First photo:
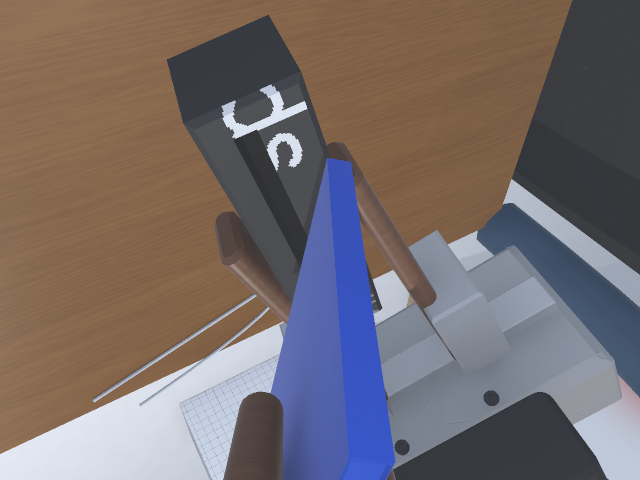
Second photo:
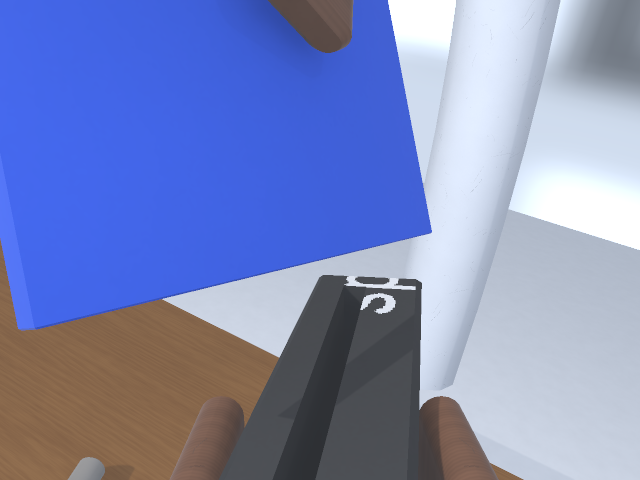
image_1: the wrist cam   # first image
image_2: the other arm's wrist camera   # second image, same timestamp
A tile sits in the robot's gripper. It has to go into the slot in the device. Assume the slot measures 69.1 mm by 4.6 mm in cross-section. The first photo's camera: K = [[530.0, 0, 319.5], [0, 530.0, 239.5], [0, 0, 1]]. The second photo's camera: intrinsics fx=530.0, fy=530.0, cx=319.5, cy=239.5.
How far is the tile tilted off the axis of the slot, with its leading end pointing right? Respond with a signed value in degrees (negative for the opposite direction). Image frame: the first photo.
14
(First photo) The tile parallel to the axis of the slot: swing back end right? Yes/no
Yes
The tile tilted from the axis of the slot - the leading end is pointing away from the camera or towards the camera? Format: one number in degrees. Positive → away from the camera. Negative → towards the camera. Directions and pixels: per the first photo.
15
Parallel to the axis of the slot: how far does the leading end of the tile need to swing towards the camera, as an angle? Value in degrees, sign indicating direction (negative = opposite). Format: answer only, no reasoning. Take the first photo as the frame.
15
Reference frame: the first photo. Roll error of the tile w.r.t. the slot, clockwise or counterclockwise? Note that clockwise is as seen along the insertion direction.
Clockwise
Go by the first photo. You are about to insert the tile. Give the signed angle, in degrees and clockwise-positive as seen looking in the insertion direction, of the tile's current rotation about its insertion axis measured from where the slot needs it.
+29°
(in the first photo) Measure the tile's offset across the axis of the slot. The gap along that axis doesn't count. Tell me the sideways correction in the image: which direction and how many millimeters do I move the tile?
Right, 4 mm
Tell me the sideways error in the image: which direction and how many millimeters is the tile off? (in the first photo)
Left, 4 mm
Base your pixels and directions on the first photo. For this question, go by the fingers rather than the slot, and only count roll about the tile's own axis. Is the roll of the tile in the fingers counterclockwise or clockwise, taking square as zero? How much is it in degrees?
10° clockwise
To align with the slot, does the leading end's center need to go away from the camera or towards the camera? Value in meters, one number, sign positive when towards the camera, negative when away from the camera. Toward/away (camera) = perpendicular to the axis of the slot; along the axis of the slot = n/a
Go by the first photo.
-0.002
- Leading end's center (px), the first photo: (301, 306)
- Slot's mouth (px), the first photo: (300, 246)
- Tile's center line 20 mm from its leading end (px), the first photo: (300, 385)
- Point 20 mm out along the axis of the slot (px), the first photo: (328, 315)
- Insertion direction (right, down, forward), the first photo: [-0.31, -0.70, 0.64]
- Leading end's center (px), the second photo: (293, 265)
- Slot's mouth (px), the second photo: (324, 382)
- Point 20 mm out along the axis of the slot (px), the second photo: (321, 249)
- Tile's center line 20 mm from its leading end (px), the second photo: (266, 122)
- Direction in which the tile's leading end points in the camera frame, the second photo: [0.19, 0.98, 0.01]
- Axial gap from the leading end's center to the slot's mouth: 0.017 m
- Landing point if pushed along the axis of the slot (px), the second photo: (298, 371)
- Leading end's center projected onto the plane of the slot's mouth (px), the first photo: (280, 248)
